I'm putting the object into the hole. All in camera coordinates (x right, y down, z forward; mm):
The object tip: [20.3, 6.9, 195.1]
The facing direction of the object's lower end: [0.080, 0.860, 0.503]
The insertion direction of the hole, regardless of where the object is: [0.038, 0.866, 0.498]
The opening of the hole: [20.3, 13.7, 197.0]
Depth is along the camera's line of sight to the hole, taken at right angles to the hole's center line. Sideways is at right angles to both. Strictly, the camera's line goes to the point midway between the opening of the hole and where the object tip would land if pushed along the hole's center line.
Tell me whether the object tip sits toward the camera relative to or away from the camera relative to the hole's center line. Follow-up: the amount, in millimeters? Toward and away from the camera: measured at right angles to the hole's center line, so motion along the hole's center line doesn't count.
Away, 1.7 mm
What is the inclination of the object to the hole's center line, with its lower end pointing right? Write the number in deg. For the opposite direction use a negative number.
2
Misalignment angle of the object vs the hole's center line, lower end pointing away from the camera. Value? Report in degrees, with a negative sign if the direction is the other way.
1
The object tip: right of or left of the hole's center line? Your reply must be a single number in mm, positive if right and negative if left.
0.0
